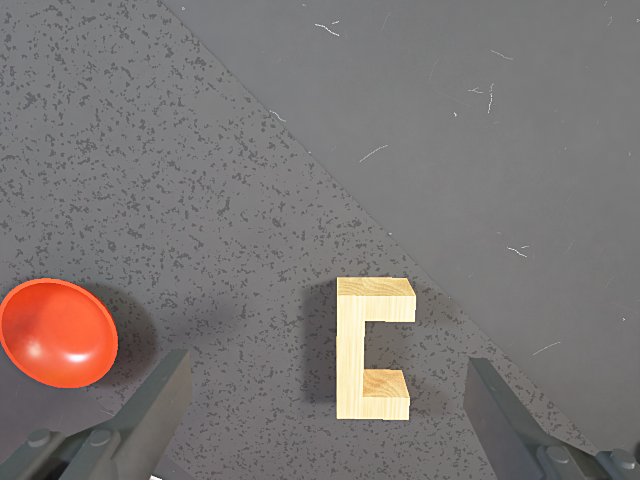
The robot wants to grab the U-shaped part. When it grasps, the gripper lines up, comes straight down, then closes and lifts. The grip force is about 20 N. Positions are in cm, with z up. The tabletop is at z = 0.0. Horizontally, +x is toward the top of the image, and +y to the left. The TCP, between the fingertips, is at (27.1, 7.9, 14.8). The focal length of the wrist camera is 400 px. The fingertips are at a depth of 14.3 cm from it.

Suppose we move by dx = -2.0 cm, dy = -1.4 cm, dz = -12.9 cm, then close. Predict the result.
It's held firmly, and lifts cleanly.

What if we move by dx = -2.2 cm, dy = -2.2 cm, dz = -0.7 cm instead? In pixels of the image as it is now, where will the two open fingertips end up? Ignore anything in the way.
(256, 414) and (510, 423)

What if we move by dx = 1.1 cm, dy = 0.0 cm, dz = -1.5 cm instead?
(202, 325) and (455, 332)
